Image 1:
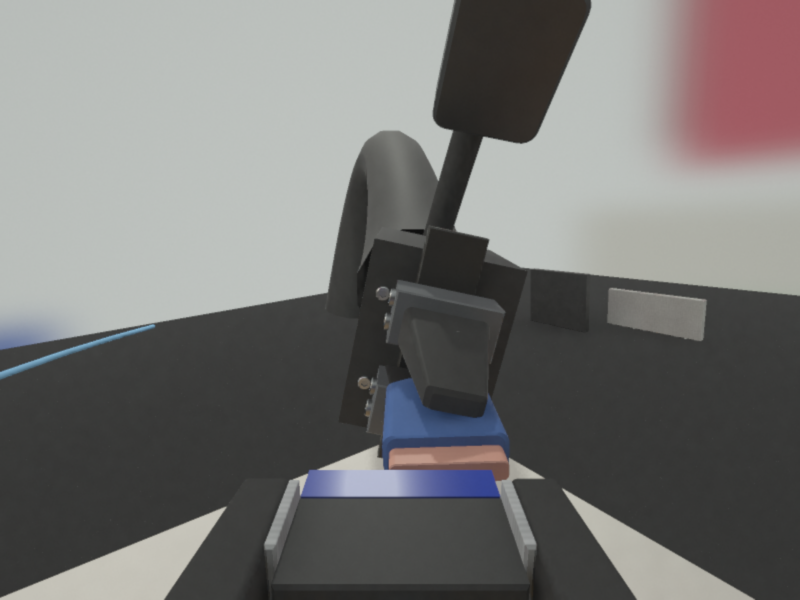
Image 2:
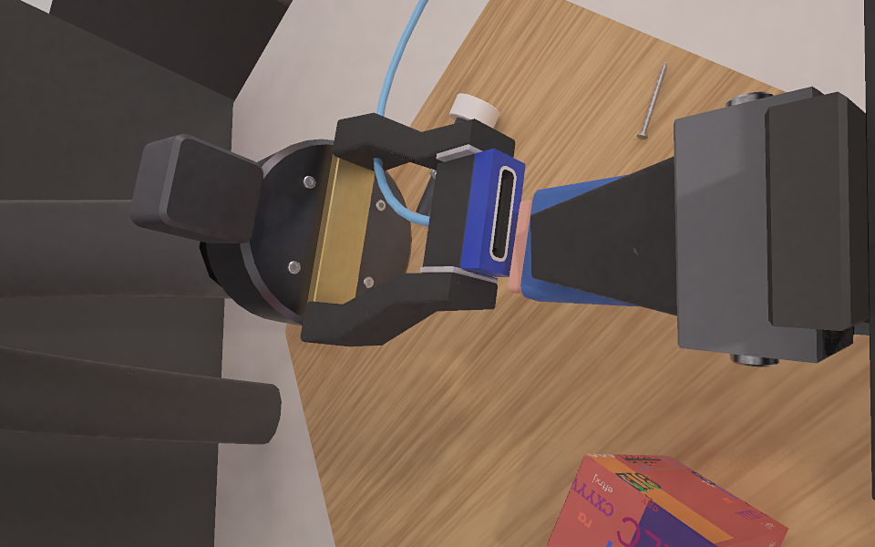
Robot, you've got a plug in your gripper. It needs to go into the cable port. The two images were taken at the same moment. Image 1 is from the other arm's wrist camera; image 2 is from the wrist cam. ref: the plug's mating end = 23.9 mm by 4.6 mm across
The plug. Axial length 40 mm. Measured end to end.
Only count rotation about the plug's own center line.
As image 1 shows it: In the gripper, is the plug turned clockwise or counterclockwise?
counterclockwise
